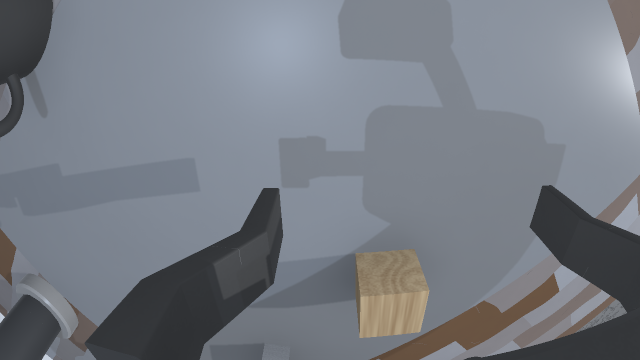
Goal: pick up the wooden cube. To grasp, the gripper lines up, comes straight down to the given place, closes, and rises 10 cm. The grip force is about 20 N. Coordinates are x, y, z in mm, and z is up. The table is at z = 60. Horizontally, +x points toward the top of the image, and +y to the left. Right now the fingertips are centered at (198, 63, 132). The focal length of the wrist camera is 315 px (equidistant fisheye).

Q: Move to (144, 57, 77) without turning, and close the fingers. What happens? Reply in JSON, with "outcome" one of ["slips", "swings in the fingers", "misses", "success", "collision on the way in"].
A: {"outcome": "misses"}

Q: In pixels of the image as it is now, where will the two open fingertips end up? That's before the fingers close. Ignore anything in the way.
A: (309, 243) and (472, 238)
